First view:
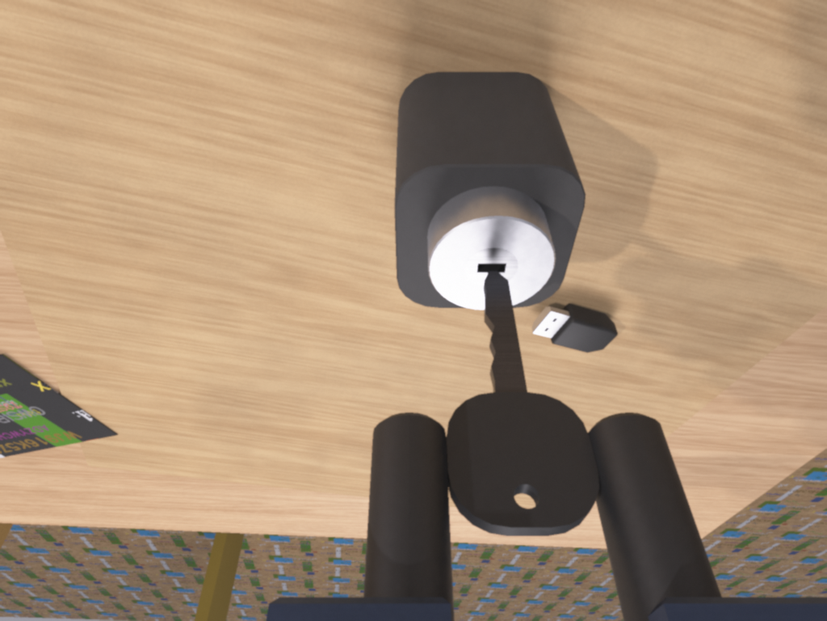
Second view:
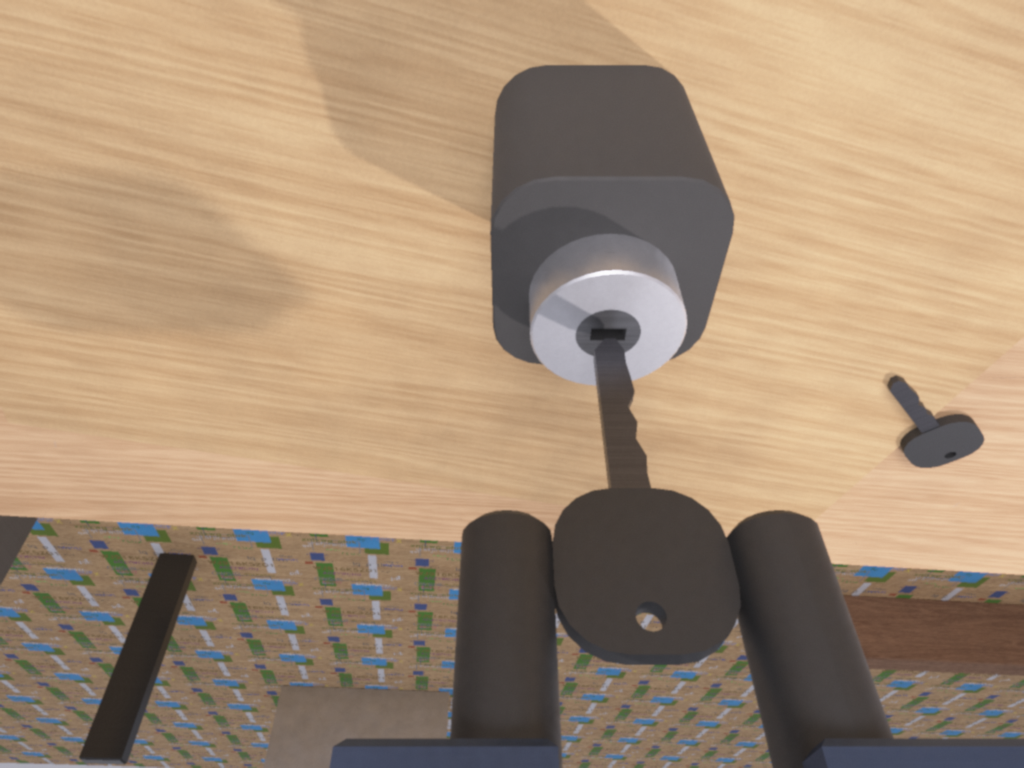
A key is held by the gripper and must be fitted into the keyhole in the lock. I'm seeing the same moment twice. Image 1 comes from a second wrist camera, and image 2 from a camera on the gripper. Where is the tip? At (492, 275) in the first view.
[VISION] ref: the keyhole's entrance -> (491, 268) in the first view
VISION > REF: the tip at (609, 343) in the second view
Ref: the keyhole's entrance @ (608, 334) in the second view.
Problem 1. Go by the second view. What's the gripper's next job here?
It's lined up and straight, so guide it straight in.
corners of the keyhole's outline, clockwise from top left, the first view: (477, 263), (506, 263), (505, 272), (476, 272)
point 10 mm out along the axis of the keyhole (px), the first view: (495, 299)
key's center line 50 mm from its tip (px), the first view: (522, 484)
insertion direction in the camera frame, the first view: [0.00, -0.73, 0.68]
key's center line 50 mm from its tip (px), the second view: (646, 601)
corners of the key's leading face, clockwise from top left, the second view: (605, 338), (615, 338), (613, 348), (603, 348)
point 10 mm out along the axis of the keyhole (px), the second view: (613, 372)
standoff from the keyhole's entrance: 2.4 mm
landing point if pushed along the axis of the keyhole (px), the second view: (608, 334)
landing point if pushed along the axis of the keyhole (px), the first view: (491, 268)
